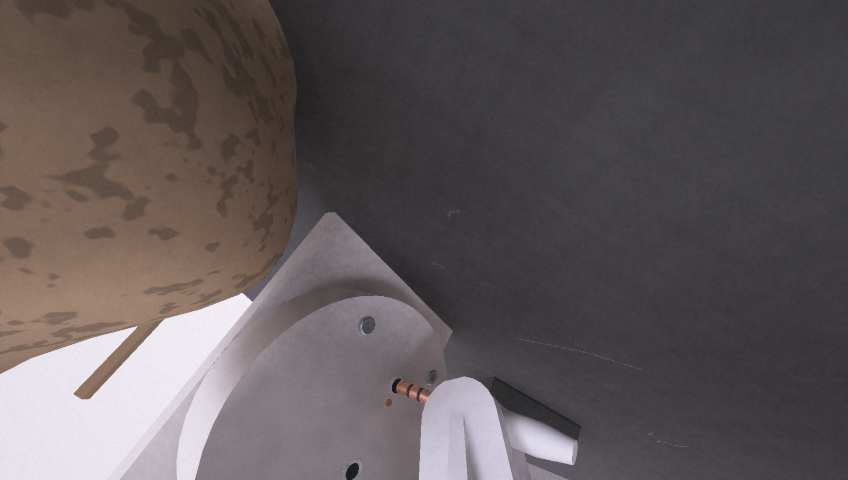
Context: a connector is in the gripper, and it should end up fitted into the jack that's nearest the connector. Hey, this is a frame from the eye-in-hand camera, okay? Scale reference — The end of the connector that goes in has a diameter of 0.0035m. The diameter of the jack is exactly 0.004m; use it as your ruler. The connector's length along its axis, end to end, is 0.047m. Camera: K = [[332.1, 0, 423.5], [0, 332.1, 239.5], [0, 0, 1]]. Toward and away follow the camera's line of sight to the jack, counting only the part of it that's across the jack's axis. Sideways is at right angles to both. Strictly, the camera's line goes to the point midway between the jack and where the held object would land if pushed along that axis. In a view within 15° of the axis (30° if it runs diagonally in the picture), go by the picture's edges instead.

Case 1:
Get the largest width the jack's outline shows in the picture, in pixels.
15 px
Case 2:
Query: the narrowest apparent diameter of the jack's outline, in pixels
10 px
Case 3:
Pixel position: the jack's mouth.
x=397, y=385
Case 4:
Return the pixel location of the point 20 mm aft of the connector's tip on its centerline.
x=459, y=409
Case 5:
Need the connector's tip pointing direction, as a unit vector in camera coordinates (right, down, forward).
[-0.80, -0.02, 0.60]
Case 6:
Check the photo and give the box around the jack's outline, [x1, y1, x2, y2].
[391, 378, 402, 393]
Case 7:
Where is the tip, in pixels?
x=398, y=386
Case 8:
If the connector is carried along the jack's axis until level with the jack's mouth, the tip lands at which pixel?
x=397, y=385
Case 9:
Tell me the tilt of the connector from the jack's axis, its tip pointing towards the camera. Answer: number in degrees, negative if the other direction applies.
7.0
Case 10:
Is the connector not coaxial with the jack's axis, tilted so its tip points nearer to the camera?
Yes
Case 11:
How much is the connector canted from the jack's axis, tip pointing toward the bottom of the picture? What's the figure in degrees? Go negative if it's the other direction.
4.5
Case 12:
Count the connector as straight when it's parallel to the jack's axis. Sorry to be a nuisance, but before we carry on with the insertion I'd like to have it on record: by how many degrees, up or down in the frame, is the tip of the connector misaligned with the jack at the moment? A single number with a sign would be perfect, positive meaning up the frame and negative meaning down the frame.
-4.5°
